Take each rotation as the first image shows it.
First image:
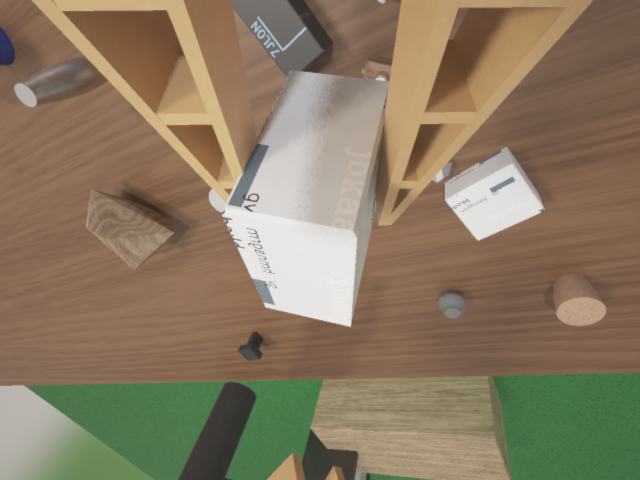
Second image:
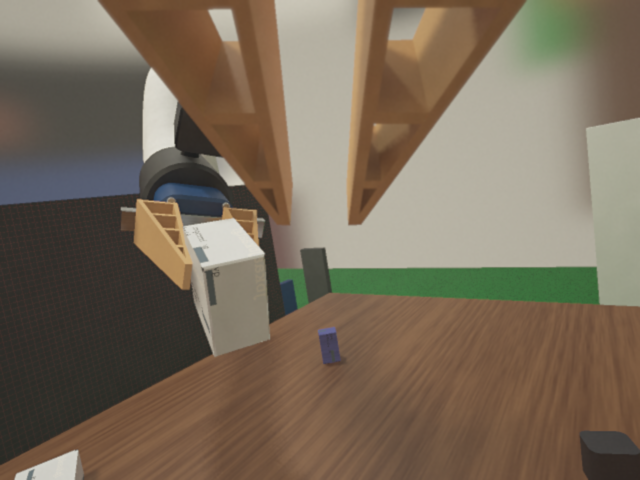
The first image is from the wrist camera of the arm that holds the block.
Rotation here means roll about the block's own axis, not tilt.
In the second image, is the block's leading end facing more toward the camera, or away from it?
toward

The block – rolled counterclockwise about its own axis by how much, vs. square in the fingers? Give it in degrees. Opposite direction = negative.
-14
